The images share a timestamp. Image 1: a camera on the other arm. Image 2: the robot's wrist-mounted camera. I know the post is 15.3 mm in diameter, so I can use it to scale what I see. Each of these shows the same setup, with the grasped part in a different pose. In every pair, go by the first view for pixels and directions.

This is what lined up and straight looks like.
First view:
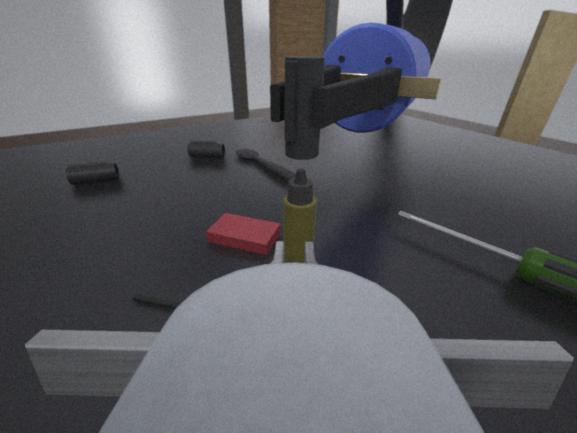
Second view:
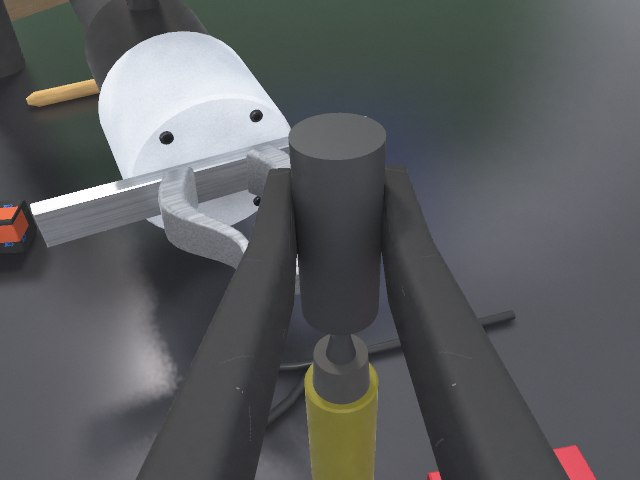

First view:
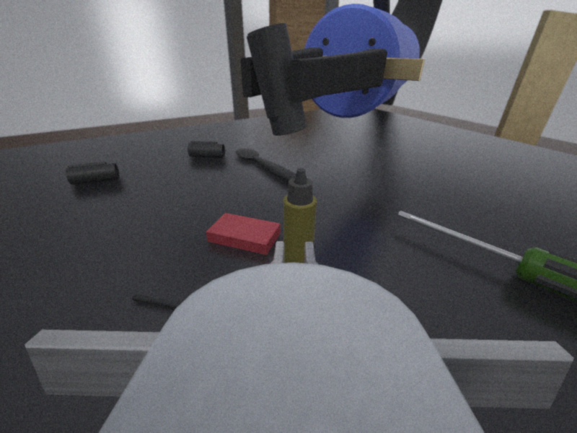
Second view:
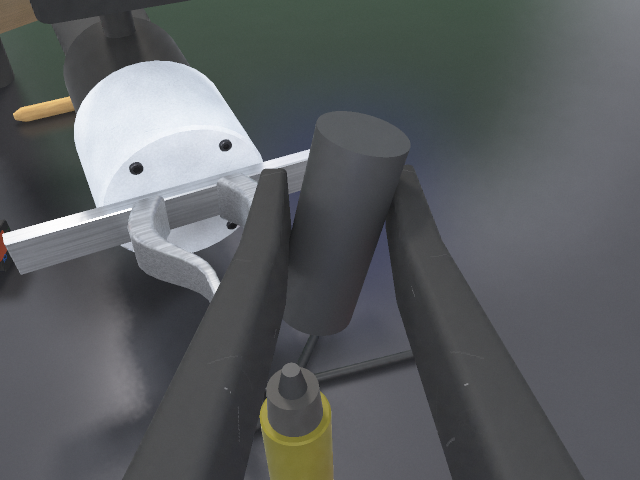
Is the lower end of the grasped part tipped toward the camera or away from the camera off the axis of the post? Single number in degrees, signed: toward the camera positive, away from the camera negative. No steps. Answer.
4
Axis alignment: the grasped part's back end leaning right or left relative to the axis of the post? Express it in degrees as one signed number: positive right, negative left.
-14
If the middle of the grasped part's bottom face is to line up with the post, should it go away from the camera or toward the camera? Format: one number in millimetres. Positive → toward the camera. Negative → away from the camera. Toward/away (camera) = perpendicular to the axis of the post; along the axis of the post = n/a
2.0
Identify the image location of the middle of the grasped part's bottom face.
[289, 130]

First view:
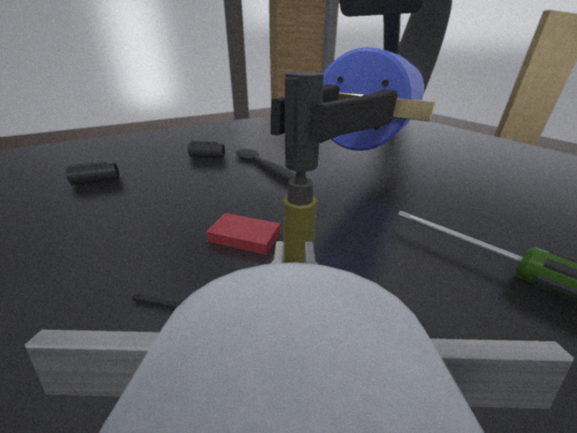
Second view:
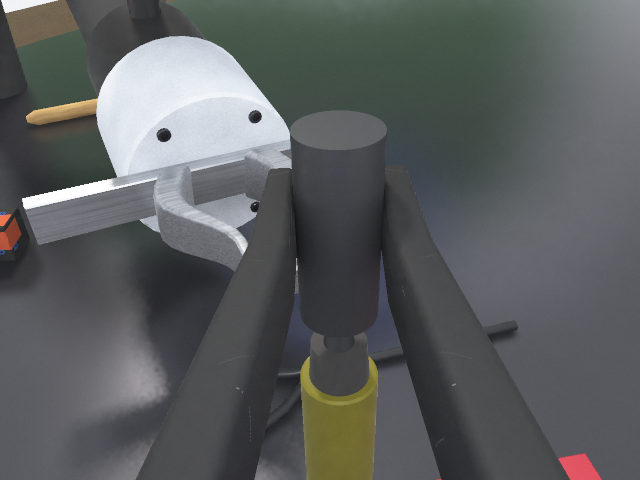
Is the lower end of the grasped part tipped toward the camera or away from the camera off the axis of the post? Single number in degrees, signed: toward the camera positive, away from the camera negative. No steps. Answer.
0
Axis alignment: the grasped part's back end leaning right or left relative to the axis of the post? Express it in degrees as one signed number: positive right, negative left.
0
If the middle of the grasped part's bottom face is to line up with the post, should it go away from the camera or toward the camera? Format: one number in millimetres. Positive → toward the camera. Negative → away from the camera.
0.0
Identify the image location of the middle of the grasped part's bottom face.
[301, 165]

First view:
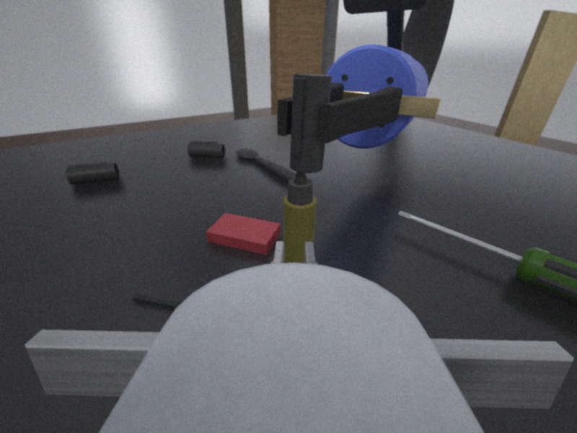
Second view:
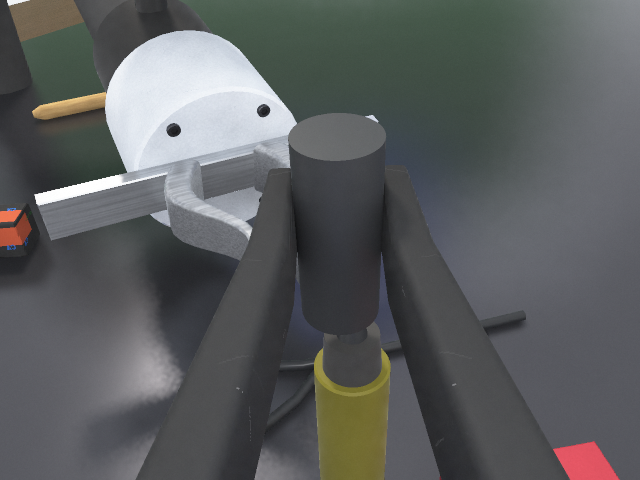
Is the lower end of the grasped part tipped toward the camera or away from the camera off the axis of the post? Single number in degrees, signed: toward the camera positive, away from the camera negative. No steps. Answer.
3
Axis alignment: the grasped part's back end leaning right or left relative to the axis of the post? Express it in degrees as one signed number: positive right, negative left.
2
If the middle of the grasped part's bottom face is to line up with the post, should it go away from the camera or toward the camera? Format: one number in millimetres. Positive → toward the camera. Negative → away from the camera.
-0.8
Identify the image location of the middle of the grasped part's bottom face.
[306, 167]
